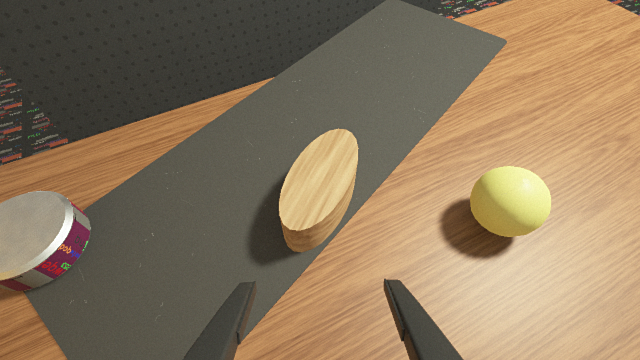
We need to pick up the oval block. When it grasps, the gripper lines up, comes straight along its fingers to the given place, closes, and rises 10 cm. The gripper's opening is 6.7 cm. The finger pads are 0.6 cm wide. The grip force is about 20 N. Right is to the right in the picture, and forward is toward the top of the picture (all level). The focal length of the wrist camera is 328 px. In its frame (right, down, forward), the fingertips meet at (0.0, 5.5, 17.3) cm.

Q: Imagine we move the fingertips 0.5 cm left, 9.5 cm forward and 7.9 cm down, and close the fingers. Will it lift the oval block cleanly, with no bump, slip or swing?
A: Yes

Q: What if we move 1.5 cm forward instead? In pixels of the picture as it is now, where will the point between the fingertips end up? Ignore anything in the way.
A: (320, 257)

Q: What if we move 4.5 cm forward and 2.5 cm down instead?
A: (320, 229)
